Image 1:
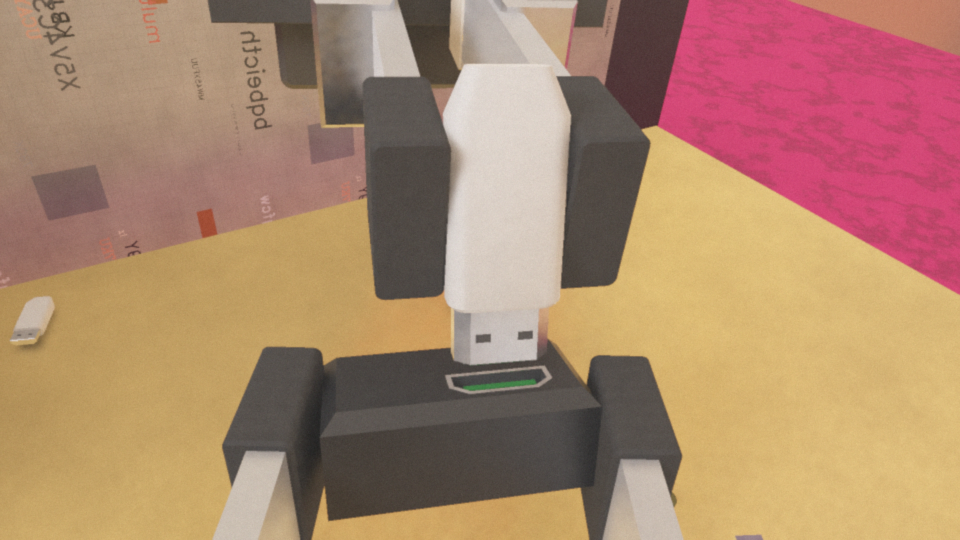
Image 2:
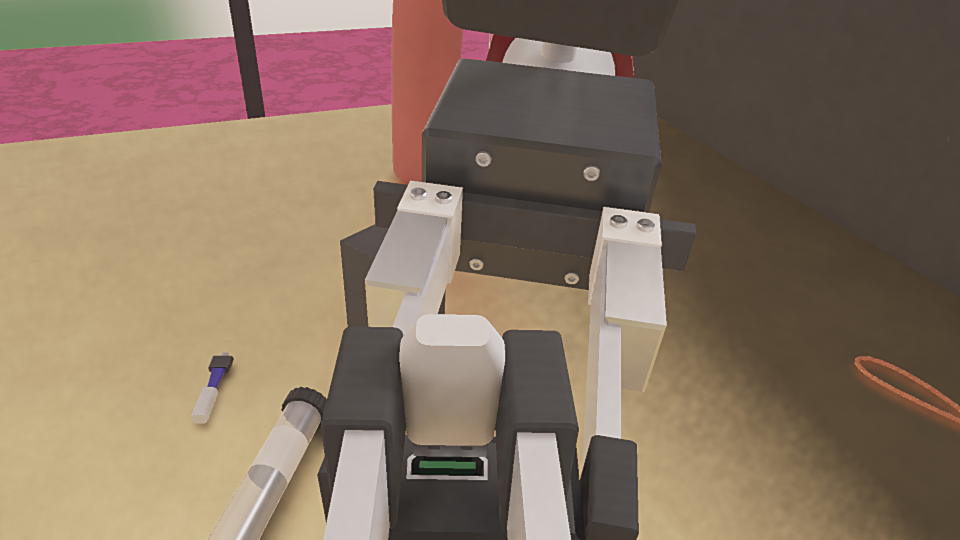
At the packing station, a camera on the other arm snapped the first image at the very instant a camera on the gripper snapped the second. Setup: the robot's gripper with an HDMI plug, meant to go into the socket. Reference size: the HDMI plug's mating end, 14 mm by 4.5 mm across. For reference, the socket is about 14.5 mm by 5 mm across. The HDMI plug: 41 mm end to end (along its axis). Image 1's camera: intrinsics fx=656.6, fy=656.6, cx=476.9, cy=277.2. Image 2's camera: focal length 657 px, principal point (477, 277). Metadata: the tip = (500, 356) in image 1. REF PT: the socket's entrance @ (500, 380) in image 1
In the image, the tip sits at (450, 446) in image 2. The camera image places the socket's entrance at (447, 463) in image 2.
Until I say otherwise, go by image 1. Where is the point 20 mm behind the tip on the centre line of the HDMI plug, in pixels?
(503, 226)
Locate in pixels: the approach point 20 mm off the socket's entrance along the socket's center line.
(500, 255)
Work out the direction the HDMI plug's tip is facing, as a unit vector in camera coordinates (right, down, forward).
[-0.01, 0.93, 0.36]
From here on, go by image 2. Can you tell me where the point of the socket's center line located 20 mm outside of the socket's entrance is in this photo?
(449, 422)
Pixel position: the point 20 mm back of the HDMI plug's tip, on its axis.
(451, 397)
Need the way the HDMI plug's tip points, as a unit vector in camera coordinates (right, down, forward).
[-0.04, 0.62, 0.79]
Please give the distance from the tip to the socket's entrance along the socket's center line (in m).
0.005
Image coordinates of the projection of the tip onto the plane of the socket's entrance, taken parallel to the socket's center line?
(449, 455)
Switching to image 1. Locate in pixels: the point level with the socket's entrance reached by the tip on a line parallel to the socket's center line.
(500, 385)
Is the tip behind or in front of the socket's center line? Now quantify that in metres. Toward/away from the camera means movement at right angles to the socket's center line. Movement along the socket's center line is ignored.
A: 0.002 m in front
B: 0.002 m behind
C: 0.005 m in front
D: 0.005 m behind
A
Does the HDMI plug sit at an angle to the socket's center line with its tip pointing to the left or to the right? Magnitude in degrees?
1 degree left
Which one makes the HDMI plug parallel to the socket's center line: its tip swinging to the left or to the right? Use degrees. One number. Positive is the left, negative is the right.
-1
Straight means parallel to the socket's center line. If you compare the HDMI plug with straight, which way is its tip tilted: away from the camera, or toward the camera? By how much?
Away from the camera, 2 degrees
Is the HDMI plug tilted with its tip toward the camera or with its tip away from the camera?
It's tilted 2° with its tip away from the camera.
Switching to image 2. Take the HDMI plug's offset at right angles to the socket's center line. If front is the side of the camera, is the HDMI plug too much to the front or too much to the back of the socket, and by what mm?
Too much to the back, 2 mm.
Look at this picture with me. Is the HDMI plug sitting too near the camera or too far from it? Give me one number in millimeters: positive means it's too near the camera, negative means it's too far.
-2 mm
